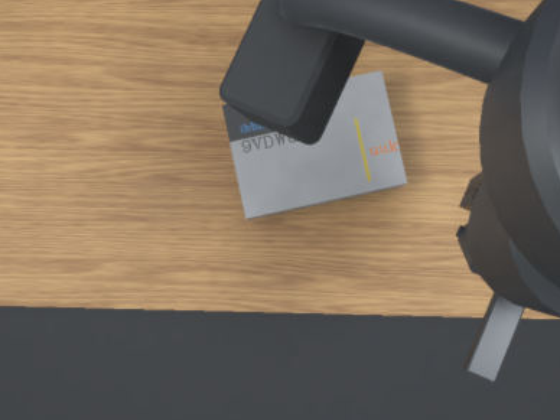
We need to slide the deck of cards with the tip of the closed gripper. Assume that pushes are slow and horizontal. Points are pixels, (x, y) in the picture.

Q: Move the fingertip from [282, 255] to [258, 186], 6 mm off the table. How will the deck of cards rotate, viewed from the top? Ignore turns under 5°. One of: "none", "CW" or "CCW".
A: CW
